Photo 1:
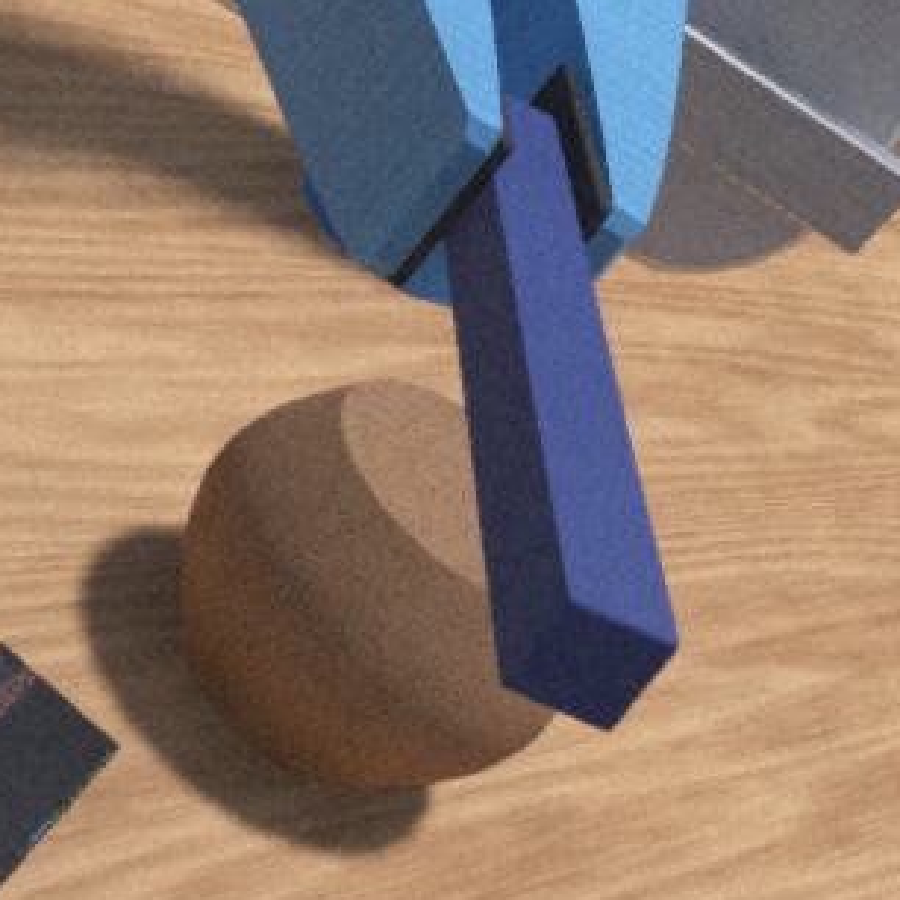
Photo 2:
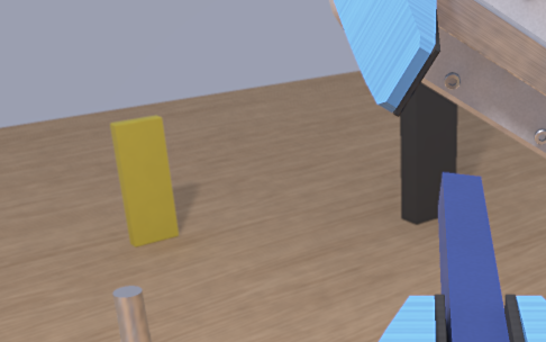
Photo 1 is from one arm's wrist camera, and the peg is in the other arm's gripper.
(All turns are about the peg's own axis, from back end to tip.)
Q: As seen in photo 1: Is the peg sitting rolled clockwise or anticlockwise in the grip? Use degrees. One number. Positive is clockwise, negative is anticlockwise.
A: -6

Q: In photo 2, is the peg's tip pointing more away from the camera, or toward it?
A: Away

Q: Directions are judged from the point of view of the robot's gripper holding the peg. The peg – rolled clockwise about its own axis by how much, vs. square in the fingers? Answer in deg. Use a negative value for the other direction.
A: +6
